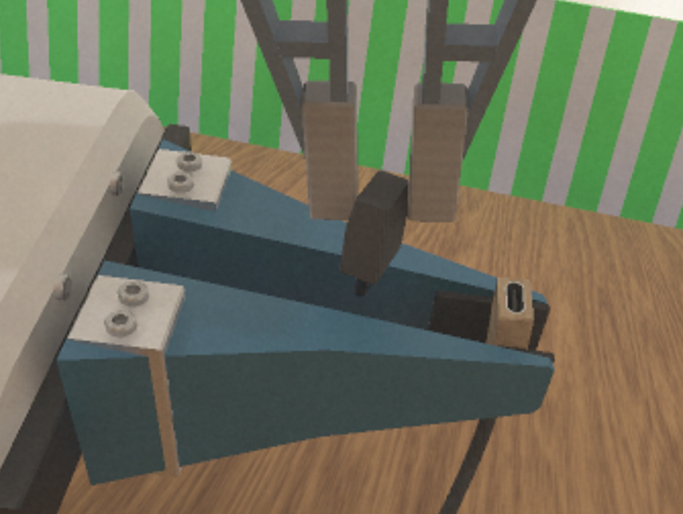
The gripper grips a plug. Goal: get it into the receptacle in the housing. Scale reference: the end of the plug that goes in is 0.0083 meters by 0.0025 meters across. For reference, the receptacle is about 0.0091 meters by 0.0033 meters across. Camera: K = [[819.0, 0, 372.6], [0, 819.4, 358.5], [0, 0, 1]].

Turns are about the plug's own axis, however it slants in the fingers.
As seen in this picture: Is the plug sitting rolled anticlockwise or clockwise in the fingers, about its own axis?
clockwise
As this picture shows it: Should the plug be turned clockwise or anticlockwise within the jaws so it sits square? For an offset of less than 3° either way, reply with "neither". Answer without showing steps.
anticlockwise
